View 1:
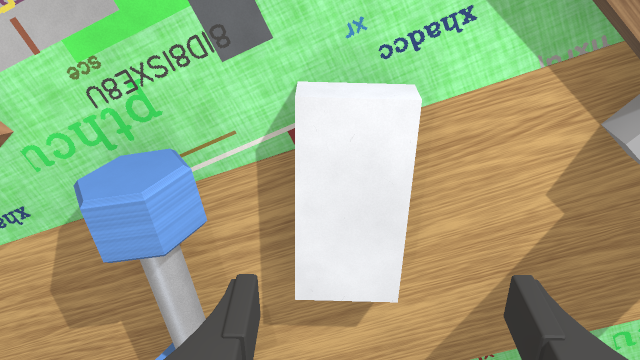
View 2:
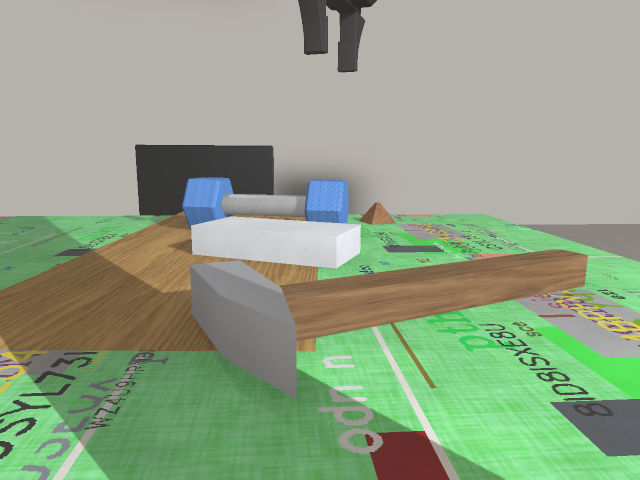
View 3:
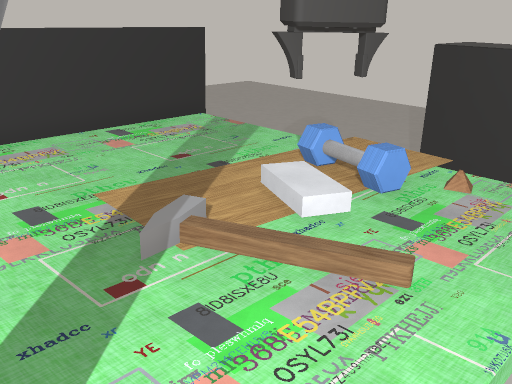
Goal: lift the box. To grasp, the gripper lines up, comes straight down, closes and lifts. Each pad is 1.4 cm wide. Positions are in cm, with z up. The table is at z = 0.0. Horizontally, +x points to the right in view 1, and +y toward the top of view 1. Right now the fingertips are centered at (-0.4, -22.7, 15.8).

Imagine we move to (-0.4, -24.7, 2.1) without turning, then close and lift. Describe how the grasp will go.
It's held firmly, and lifts cleanly.
